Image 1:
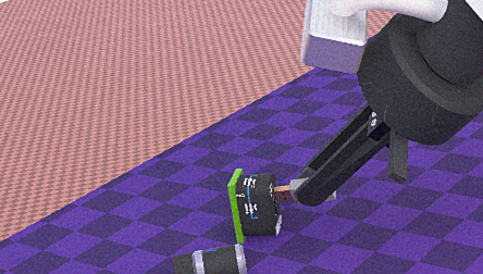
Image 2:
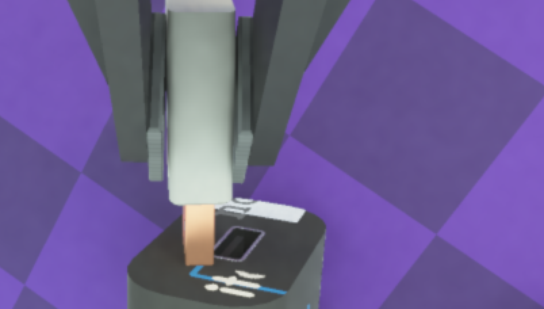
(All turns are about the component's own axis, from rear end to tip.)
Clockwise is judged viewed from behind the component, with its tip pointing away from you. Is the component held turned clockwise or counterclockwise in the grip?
Counterclockwise
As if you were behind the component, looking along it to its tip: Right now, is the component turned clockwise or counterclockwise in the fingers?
Counterclockwise
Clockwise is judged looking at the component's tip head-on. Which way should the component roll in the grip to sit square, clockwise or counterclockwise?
Counterclockwise
